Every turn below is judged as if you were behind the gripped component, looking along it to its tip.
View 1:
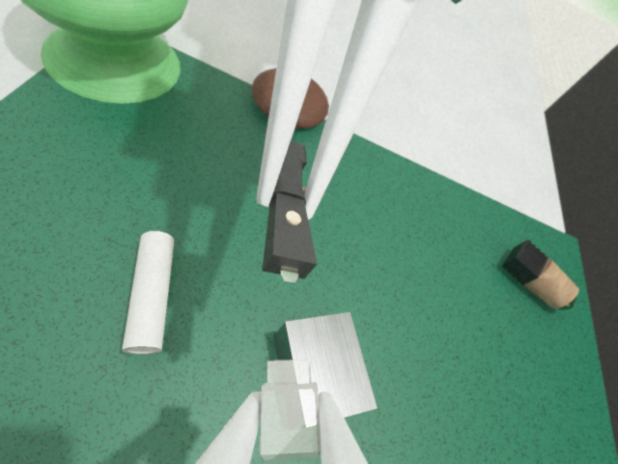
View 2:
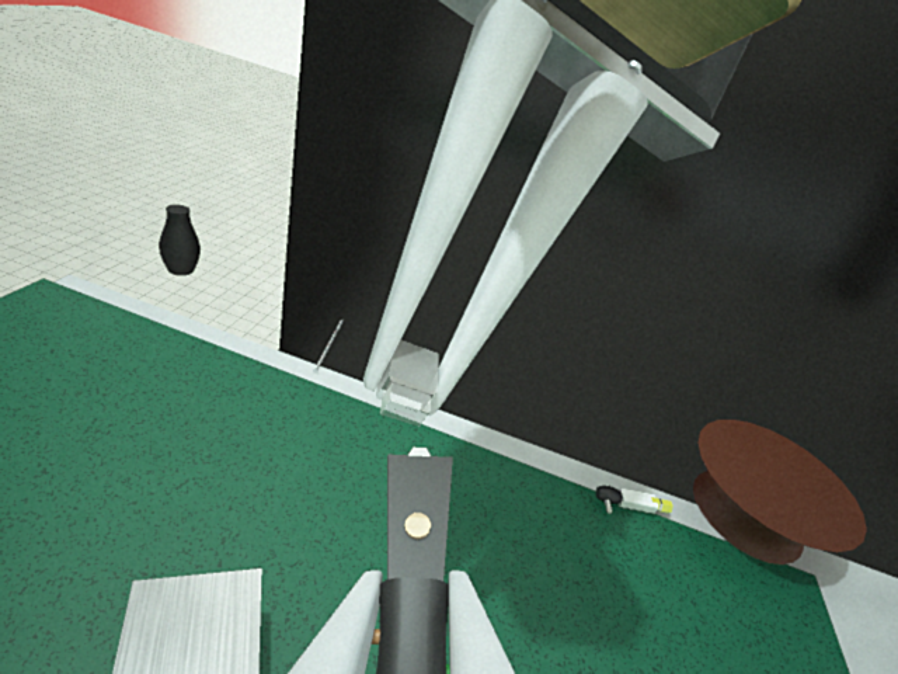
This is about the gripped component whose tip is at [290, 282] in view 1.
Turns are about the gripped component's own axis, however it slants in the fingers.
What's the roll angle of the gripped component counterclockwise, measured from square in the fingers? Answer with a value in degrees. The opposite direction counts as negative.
-4.7
